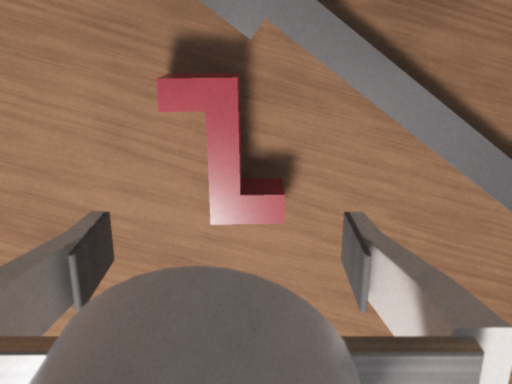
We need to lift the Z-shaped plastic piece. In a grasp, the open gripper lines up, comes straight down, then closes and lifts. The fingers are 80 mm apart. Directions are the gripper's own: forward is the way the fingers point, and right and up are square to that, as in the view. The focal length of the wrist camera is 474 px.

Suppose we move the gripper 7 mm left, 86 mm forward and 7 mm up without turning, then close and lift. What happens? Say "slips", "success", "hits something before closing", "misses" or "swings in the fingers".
misses

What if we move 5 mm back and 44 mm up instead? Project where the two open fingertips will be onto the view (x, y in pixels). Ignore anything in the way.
(95, 111) and (352, 112)

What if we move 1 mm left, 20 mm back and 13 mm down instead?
(95, 298) and (348, 298)
